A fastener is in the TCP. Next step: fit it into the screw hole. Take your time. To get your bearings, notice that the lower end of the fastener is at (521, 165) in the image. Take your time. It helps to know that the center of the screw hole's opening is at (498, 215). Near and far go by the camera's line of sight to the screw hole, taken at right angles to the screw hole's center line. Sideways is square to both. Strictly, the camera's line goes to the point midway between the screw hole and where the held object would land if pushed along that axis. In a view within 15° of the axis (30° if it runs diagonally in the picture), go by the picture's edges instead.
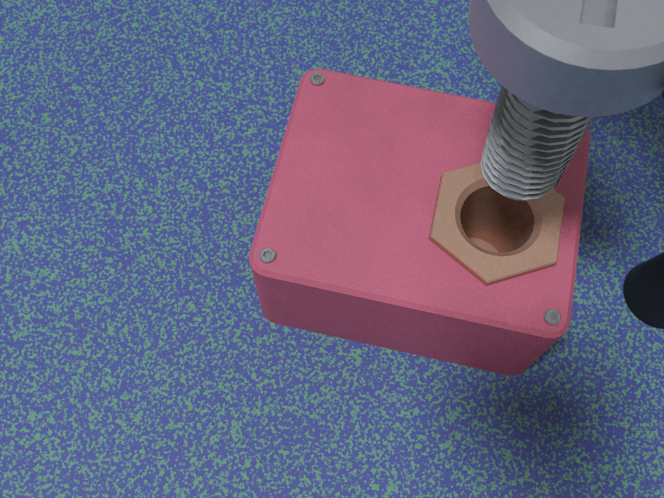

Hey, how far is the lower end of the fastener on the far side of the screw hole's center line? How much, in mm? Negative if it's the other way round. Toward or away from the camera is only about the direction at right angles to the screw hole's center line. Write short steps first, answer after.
Leading end at (521, 165), screw hole at (498, 215)
Gap along the axis ≈ 31.3 mm
Pushed straight in, it lands at (494, 219)
Its miss has a component of 5.3 px toward the camera
Scale that way ≈ 3.15 px/mm
Offset = 5.3 / 3.15 = 1.7 mm
Answer: -1.7
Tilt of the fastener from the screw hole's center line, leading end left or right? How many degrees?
Right, 2°
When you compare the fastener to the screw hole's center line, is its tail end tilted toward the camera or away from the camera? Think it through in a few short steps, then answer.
If it were straight, the fastener would be seen about 32° from end-on
It's seen about 28° from end-on
Its tail end leans 32 - 28 = 4° toward the camera, so its leading end points away from the camera
Answer: Toward
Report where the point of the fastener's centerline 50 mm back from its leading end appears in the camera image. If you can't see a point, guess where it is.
(570, 43)
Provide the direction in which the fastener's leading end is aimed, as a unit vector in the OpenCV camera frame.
[0.06, 0.33, 0.94]
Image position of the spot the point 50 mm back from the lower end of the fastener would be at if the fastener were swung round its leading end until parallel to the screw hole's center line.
(588, 30)
